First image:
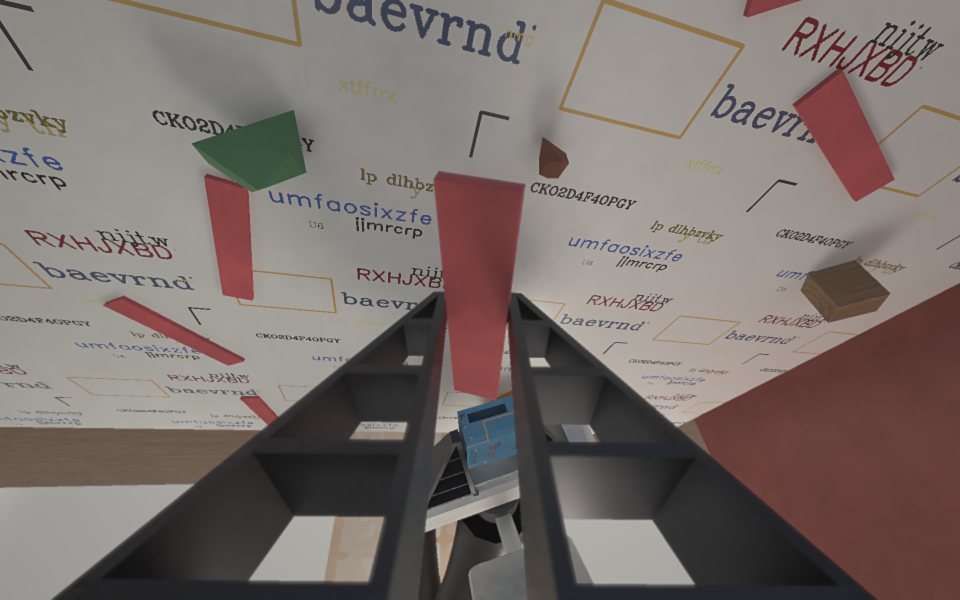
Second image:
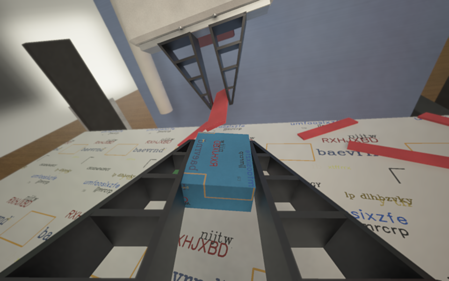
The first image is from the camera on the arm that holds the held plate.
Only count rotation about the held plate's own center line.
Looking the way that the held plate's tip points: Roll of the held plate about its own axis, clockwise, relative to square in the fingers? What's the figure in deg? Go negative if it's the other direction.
14
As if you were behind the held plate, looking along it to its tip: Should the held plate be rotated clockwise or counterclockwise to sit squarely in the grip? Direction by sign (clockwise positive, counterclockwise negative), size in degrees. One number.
-14
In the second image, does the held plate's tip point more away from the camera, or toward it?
toward
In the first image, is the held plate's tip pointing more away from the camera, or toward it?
away
